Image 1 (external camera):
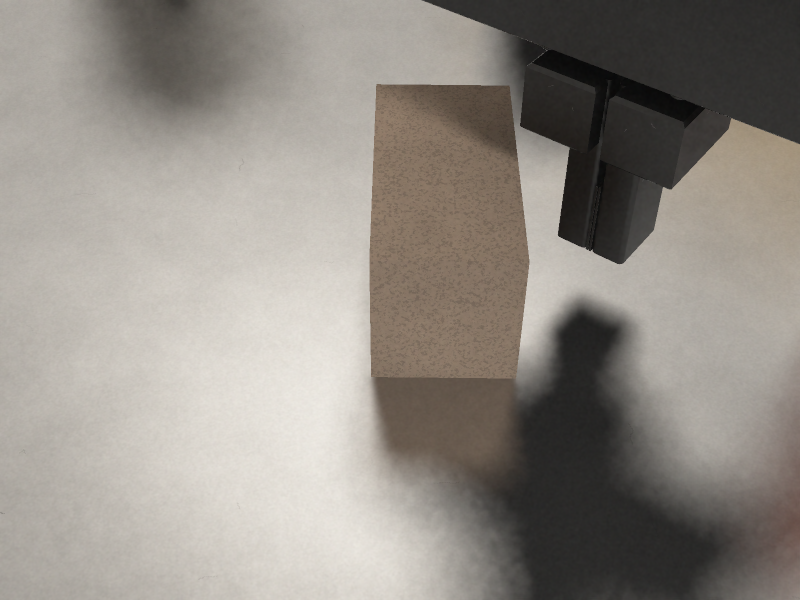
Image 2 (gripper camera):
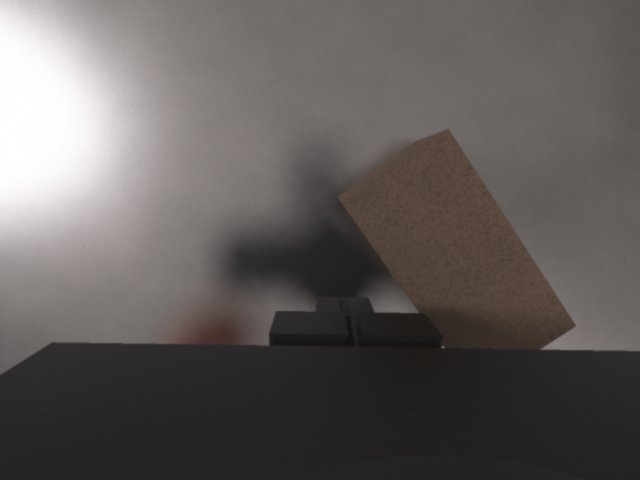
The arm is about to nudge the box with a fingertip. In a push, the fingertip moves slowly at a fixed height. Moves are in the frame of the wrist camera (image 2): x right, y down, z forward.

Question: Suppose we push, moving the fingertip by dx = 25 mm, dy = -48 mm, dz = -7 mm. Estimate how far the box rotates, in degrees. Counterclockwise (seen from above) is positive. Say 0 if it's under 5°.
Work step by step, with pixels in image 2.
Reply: The push goes from (341, 321) to (414, 190).
In image 2, it goes mostly up.
The center of mass is at (443, 254).
The push's line passes left of the center of mass.
Pushing up, left of the center of mass, turns it clockwise.
Answer: -42

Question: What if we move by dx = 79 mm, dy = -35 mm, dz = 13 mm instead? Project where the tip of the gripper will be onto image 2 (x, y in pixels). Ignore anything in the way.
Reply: (538, 227)

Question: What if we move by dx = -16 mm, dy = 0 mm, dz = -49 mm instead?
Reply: (289, 360)
